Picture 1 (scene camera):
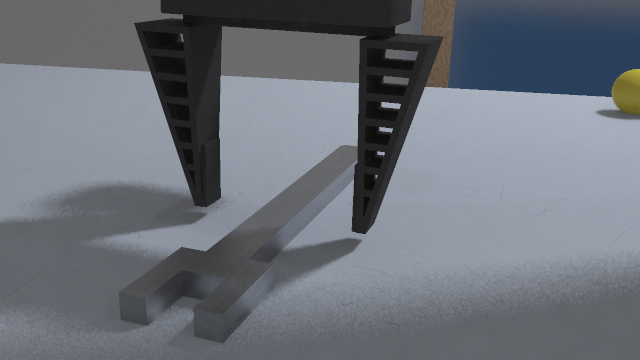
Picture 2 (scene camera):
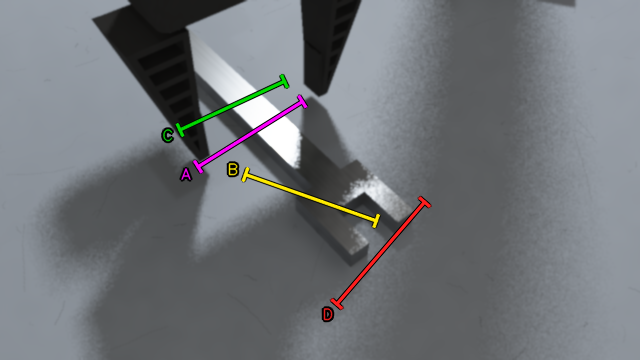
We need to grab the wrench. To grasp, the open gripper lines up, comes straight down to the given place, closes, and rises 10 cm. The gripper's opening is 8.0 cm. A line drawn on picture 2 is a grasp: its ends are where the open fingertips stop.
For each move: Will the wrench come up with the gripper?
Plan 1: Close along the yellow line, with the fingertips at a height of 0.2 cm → No.
